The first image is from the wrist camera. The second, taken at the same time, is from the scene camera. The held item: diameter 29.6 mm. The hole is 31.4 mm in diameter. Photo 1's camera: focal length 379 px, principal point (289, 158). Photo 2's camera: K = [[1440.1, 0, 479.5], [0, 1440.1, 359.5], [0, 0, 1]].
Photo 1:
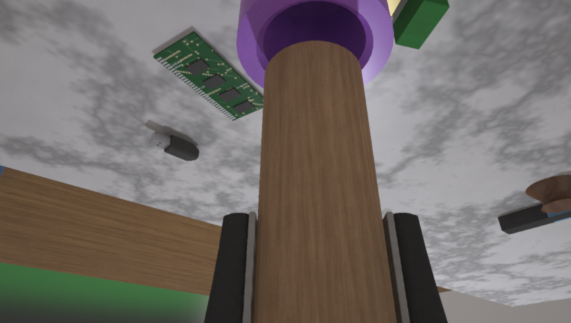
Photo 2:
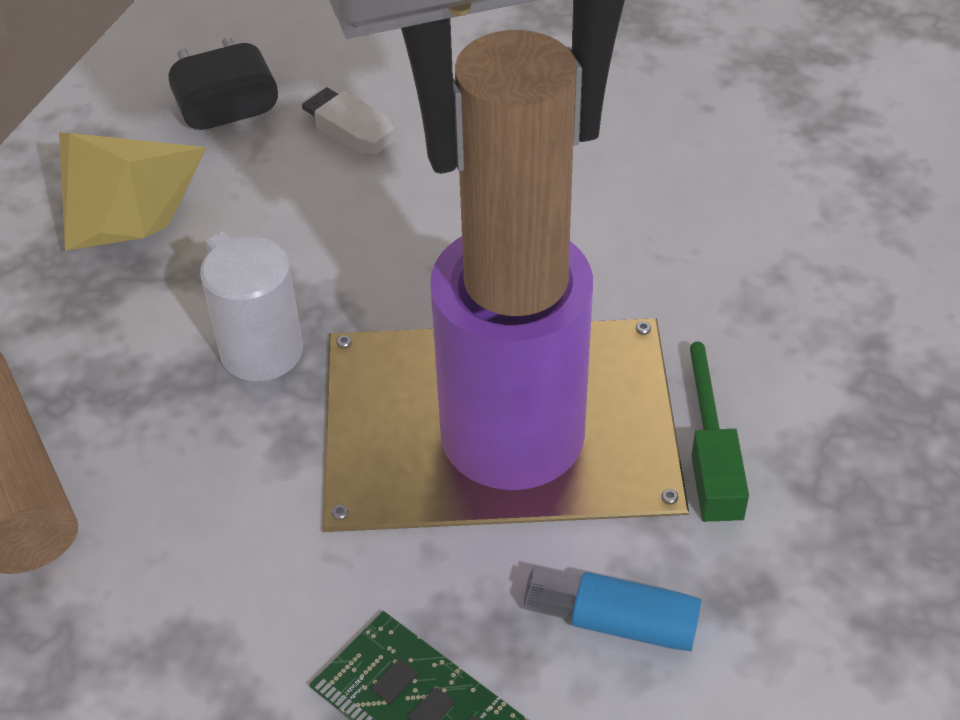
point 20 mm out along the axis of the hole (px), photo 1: (316, 101)
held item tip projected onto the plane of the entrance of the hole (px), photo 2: (516, 293)
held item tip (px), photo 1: (312, 79)
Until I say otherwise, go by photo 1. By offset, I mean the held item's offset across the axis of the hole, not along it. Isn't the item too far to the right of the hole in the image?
No
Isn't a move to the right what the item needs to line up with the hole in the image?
Yes
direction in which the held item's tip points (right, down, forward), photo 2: [0.02, 0.65, 0.76]
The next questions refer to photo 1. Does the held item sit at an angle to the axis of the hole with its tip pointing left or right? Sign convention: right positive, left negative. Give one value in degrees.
0
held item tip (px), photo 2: (516, 277)
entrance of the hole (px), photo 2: (511, 280)
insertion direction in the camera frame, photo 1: [0.00, -0.85, 0.53]
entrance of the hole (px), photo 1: (314, 50)
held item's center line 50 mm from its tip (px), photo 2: (515, 141)
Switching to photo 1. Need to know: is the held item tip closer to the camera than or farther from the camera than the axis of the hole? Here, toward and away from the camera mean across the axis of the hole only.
farther
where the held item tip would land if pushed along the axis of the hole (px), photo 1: (312, 63)
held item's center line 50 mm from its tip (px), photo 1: (319, 234)
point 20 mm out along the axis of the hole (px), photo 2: (511, 230)
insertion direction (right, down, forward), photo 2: [0.02, 0.65, 0.76]
